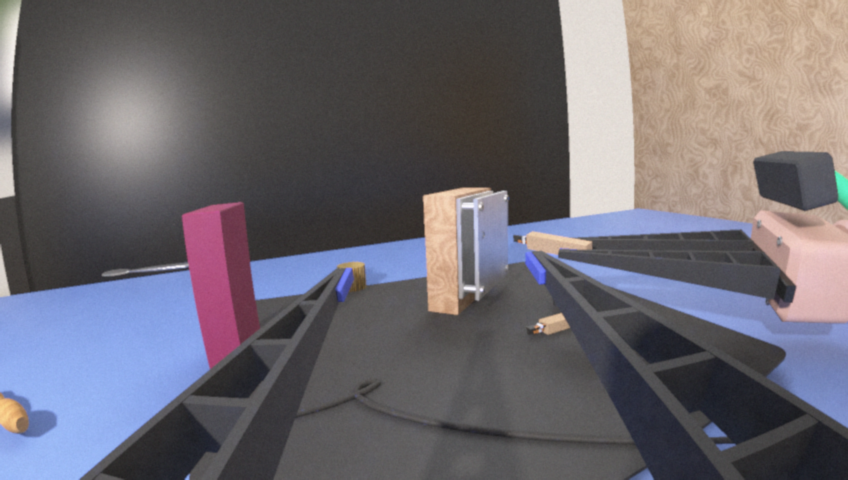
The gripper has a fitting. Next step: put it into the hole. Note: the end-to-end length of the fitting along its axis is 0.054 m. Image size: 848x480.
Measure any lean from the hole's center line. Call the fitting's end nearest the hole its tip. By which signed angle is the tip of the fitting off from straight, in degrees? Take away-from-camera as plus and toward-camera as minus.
+23.7°
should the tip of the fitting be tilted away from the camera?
no
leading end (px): (515, 237)
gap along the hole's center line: 22.7 mm
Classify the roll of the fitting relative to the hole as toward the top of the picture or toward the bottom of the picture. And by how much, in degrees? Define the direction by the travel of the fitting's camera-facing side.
Unclear from this view: probably between 45.0° up and 22.0° down. I'd look again from closer, or from another side.
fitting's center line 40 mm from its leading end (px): (568, 247)
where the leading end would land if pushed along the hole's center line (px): (481, 235)
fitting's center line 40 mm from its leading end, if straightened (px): (578, 240)
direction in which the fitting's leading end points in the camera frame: [-0.62, -0.15, 0.77]
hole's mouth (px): (483, 234)
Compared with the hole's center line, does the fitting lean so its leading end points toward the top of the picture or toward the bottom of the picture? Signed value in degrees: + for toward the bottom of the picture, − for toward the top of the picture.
-6.2
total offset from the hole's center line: 4.7 mm
